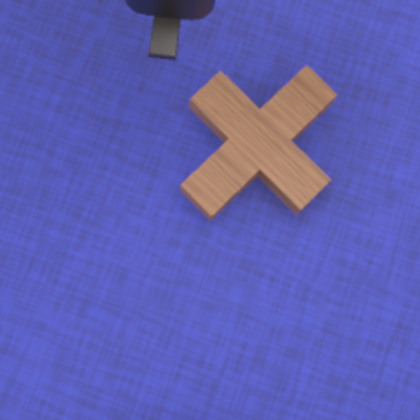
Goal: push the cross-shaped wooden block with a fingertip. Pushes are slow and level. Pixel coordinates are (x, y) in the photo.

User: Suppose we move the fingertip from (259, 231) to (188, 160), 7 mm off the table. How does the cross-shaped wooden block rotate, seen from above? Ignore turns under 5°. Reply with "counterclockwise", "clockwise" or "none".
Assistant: clockwise
